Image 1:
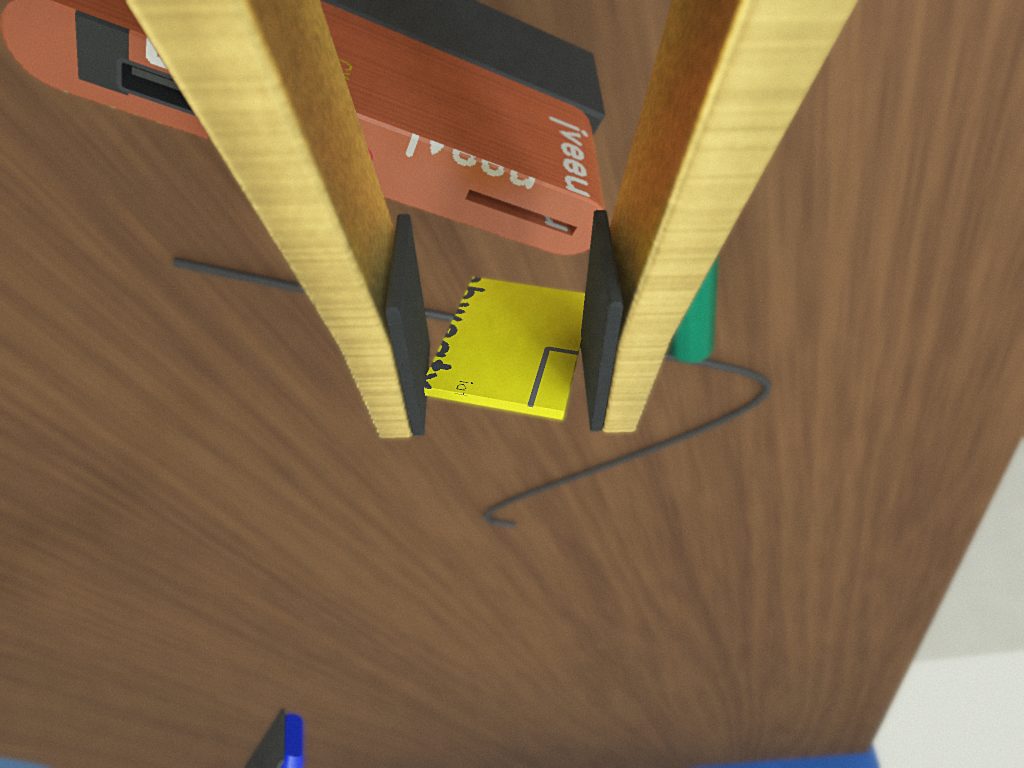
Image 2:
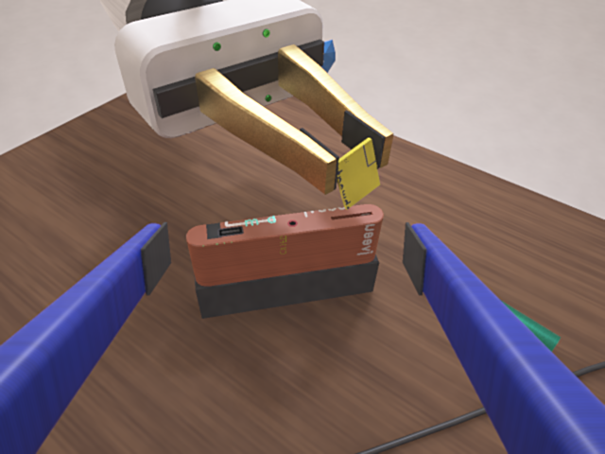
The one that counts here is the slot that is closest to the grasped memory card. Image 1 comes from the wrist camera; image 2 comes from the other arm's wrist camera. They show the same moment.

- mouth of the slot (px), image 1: [522, 213]
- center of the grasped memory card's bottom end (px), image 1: [531, 289]
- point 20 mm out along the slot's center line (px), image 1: [526, 280]
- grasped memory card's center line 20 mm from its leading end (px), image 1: [507, 355]
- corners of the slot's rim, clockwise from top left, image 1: [469, 189], [577, 227], [571, 235], [464, 199]
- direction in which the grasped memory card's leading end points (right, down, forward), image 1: [0.23, -0.68, 0.69]
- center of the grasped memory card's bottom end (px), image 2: [362, 196]
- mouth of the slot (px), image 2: [351, 215]
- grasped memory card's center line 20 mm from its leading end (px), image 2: [356, 169]
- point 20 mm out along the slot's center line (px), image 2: [355, 189]
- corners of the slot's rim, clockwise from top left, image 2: [330, 216], [371, 211], [373, 214], [331, 220]
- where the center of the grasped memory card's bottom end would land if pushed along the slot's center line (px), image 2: [359, 219]
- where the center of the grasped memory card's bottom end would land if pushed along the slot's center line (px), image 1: [528, 231]
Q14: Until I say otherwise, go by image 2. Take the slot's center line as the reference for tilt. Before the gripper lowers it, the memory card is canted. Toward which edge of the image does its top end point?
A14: Left
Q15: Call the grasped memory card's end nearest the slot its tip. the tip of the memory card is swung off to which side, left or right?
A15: right
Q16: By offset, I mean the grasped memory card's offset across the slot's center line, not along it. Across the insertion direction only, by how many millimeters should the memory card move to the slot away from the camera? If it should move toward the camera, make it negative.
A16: +2.3 mm
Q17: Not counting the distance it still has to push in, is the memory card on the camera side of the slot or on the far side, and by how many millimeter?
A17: On the camera side, 2.3 mm.
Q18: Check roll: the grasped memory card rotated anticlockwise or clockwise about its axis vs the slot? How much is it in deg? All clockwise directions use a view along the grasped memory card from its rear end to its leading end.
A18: 24 degrees anticlockwise
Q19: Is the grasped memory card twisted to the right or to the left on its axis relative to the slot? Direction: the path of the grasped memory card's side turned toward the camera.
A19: right
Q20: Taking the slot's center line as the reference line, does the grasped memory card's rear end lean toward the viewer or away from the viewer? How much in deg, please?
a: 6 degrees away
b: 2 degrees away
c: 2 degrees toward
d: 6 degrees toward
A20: d
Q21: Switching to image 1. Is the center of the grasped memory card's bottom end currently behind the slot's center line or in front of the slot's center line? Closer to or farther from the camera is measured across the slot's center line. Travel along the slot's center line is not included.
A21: behind
